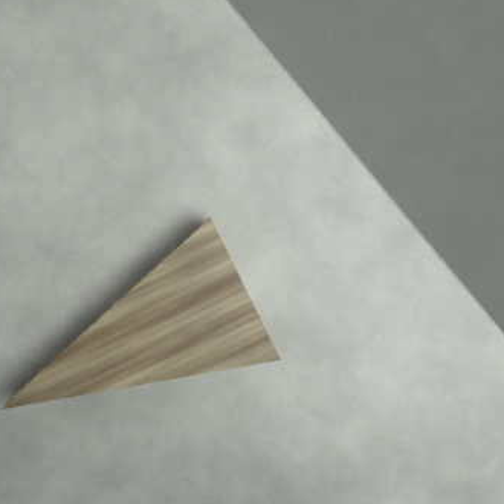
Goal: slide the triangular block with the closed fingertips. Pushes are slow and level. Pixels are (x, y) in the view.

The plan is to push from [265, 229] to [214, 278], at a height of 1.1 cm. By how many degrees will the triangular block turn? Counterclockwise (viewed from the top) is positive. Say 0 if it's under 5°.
0
